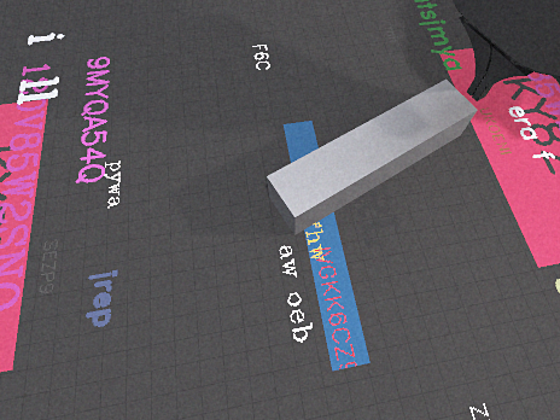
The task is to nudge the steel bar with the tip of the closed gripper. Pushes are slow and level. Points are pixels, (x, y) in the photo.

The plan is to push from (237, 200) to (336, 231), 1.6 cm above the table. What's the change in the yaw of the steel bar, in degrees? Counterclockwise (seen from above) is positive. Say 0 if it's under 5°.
18

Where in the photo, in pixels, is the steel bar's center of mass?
(373, 153)

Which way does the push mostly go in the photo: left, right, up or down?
right
